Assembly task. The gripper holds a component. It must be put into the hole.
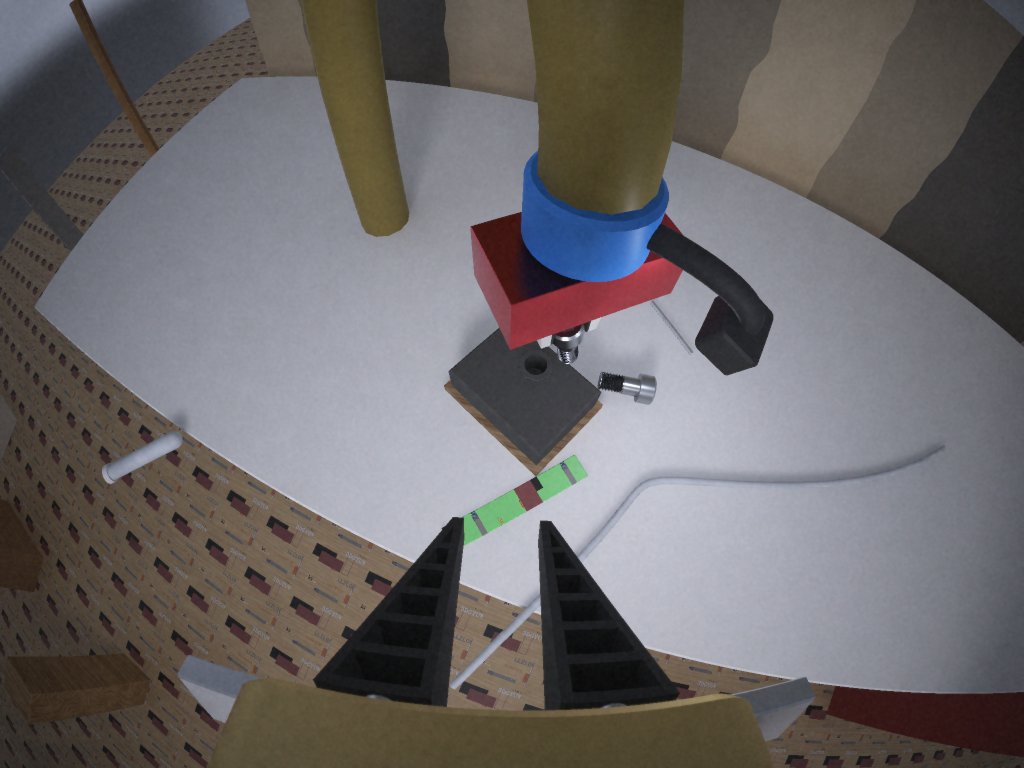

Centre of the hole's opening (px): [535, 364]
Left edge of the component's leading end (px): [558, 353]
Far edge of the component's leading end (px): [569, 346]
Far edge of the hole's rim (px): [538, 354]
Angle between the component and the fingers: 9.2°
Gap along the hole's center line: 7.3 mm
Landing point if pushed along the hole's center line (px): [566, 359]

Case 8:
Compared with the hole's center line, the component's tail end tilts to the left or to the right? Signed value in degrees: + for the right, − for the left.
-8.8

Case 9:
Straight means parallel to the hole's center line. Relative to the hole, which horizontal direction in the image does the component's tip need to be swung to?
Left

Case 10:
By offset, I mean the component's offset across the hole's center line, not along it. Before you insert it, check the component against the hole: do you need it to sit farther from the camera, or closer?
Closer

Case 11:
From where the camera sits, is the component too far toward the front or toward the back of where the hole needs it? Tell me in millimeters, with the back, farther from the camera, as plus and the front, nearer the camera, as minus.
+9.9 mm

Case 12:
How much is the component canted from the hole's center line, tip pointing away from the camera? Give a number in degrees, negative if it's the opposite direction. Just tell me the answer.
3.0
